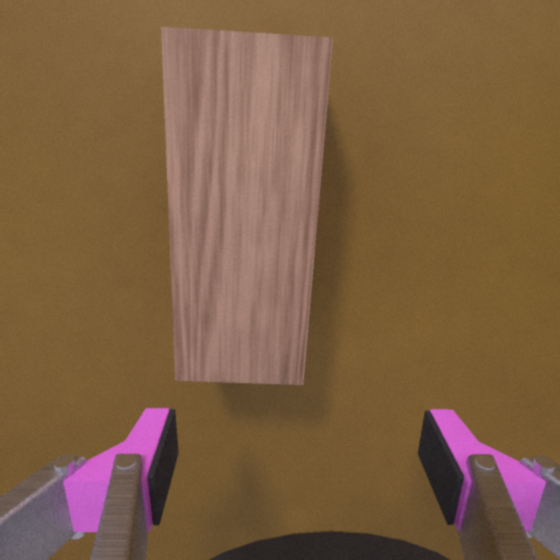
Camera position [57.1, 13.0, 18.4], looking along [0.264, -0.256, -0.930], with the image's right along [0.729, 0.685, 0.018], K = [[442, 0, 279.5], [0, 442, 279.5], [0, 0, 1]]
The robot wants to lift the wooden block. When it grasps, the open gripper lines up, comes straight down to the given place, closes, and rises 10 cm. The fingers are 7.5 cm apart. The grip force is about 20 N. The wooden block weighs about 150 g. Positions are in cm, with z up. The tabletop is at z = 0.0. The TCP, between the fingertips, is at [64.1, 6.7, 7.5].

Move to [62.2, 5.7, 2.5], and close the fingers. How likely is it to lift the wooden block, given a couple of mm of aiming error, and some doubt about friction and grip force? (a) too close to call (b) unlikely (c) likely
c

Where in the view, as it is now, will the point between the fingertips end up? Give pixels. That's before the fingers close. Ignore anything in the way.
[241, 337]

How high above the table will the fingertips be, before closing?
2.5 cm

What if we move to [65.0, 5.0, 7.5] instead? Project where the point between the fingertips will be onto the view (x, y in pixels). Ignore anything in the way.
[279, 478]

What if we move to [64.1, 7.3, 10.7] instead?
[323, 511]

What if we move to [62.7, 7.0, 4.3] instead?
[270, 345]

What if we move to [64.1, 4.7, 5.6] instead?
[255, 428]

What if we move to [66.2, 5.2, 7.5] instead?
[312, 493]

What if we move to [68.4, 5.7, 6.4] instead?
[362, 493]

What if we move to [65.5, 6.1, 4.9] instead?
[308, 413]

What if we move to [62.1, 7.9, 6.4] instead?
[277, 350]
